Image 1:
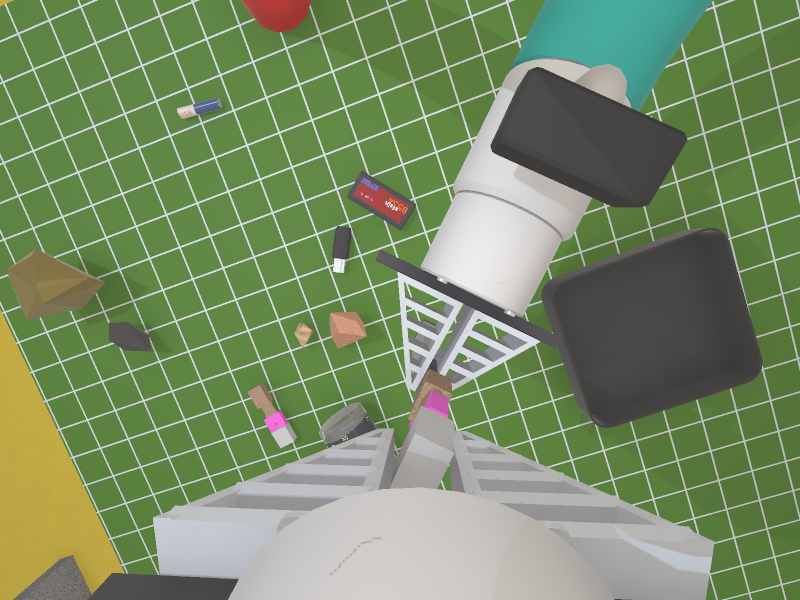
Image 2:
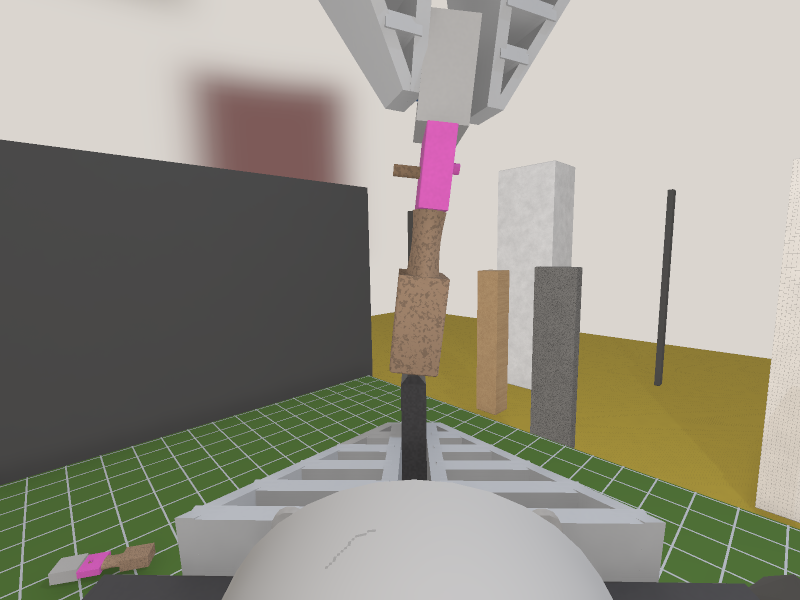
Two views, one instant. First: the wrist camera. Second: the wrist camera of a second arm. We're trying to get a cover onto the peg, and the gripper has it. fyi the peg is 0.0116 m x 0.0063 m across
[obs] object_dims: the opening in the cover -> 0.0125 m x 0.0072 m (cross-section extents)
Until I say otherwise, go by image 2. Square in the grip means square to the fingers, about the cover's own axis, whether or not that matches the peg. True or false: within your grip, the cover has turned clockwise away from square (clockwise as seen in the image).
True
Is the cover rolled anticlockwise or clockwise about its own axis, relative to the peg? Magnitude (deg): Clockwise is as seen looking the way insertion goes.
2° anticlockwise
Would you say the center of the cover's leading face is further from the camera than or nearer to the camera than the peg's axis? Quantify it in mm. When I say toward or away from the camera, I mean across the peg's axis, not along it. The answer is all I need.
4.5 mm nearer
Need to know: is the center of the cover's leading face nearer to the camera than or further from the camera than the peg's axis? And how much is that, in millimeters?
4.5 mm nearer
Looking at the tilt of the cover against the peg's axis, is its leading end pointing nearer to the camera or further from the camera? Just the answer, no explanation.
further
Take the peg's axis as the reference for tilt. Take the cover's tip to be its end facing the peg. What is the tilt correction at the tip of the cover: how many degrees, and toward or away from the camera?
5° toward the camera
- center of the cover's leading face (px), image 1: [432, 390]
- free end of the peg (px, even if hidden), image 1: [427, 395]
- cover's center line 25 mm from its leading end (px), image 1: [429, 408]
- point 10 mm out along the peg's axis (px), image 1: [427, 405]
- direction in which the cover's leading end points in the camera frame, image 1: [0.13, -0.04, 0.99]
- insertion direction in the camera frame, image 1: [0.06, -0.17, 0.98]
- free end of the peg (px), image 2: [413, 372]
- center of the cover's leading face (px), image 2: [412, 363]
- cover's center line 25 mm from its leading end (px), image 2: [423, 264]
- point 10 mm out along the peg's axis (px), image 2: [413, 334]
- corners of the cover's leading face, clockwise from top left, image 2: [390, 351], [432, 355], [438, 377], [389, 372]
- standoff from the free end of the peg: 3.5 mm
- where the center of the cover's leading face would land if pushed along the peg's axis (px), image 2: [412, 377]
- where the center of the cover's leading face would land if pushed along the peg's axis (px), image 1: [432, 387]
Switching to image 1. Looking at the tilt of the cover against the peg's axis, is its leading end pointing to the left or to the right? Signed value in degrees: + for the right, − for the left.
4
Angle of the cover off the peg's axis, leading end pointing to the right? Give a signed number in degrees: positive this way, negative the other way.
4
